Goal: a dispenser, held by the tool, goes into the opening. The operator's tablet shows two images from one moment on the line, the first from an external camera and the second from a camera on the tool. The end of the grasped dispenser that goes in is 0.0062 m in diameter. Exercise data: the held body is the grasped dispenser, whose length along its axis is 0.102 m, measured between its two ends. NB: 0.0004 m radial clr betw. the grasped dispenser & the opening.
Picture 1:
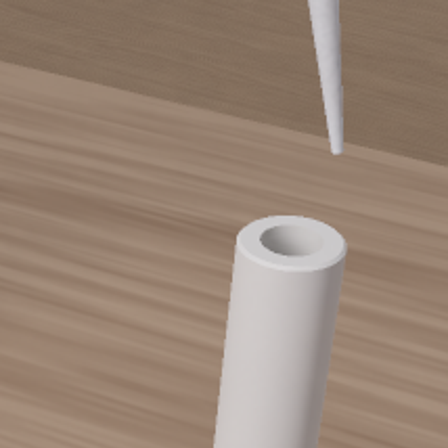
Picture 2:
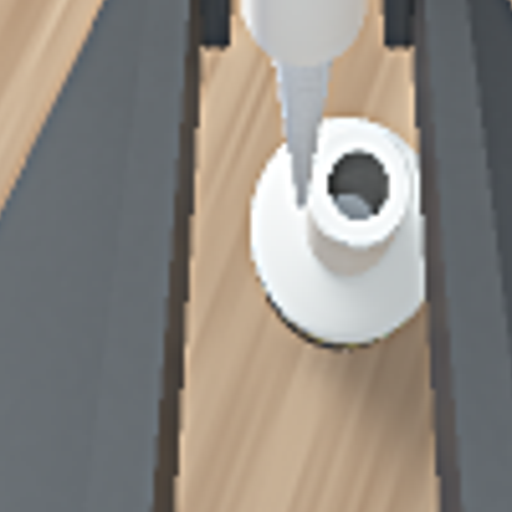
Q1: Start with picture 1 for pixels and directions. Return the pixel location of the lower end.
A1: (337, 151)

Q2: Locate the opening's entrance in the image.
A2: (291, 240)

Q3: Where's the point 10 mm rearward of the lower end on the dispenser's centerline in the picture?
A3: (329, 64)

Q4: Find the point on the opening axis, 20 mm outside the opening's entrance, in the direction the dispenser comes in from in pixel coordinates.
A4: (313, 77)

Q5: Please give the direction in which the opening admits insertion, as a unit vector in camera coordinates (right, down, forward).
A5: [0.04, 0.79, 0.61]

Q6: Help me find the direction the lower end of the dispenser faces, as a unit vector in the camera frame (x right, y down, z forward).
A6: [0.24, 0.79, 0.56]

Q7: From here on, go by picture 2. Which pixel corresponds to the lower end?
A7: (301, 202)

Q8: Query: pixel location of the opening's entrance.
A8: (358, 184)

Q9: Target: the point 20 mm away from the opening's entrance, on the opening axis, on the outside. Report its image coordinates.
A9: (364, 163)

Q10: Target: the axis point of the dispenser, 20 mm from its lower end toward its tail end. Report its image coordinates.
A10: (302, 133)

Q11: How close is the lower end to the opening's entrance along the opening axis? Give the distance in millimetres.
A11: 14.8 mm

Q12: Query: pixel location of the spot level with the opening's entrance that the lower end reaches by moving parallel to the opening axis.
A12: (301, 215)

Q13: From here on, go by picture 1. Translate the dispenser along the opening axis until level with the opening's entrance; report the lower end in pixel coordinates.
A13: (320, 271)

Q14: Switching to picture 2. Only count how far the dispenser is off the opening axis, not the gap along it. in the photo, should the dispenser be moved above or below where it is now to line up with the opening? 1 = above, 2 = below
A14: 1

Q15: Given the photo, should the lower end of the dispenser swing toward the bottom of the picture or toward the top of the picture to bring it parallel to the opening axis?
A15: up

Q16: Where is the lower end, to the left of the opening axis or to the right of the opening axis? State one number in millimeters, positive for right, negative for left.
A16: -6.5

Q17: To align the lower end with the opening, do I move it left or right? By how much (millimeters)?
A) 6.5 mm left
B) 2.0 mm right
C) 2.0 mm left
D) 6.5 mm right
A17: D
